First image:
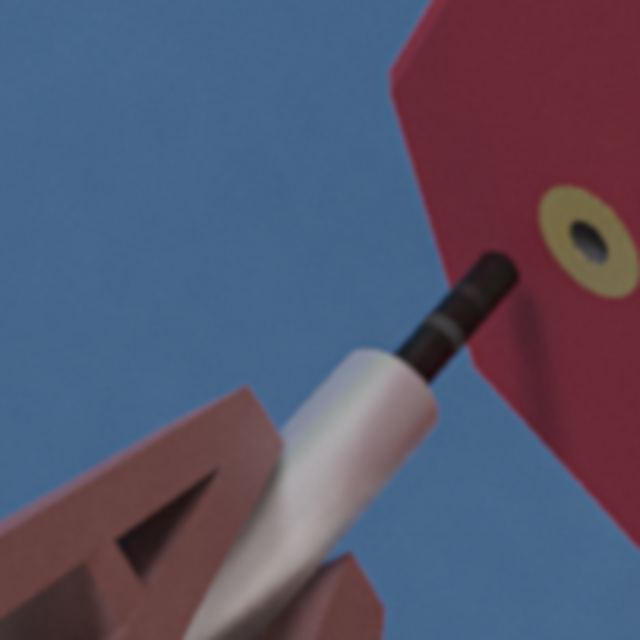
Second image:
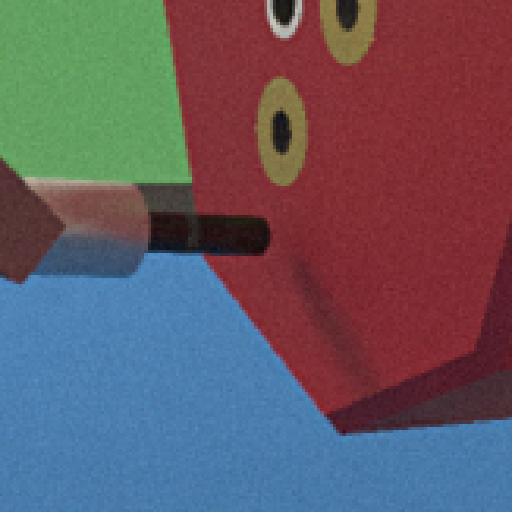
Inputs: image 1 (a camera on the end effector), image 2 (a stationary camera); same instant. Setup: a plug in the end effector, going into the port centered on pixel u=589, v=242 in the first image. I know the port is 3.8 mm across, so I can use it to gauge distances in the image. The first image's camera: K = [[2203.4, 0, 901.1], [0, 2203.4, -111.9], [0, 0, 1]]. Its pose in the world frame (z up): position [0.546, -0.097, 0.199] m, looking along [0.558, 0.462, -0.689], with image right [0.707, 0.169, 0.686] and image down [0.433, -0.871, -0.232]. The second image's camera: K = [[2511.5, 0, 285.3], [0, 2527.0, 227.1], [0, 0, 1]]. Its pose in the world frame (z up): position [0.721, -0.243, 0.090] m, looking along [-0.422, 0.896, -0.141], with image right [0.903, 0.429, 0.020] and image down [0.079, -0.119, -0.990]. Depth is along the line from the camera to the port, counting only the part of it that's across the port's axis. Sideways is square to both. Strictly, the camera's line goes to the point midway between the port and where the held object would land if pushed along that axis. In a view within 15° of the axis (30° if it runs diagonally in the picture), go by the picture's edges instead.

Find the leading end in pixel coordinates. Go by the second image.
(263, 236)
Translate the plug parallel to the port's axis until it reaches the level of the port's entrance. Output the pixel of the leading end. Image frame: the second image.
(278, 235)
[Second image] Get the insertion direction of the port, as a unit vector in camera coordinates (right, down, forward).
[0.89, -0.05, 0.46]
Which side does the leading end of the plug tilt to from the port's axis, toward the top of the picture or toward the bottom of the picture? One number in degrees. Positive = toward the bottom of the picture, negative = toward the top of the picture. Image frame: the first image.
-8
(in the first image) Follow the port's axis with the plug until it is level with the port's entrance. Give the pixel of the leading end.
(517, 253)
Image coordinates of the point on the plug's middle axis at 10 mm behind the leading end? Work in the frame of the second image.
(165, 232)
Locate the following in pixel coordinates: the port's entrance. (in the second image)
(281, 132)
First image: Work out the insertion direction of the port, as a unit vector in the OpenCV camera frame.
[0.56, -0.43, 0.70]
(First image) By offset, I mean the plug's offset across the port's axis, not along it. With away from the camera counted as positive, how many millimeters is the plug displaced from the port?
8.5 mm
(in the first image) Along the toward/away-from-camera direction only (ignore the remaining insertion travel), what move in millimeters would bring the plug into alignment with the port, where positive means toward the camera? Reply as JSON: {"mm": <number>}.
{"mm": 8.5}
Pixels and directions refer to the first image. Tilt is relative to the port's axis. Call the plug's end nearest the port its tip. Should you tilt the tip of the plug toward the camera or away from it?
toward
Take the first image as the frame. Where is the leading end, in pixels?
(504, 264)
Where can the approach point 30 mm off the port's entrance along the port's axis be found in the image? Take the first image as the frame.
(271, 504)
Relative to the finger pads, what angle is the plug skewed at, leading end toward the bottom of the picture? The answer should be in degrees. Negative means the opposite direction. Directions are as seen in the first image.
-7
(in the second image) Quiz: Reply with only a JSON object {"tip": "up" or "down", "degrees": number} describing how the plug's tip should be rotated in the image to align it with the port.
{"tip": "up", "degrees": 5}
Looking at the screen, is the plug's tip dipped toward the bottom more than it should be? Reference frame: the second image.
Yes
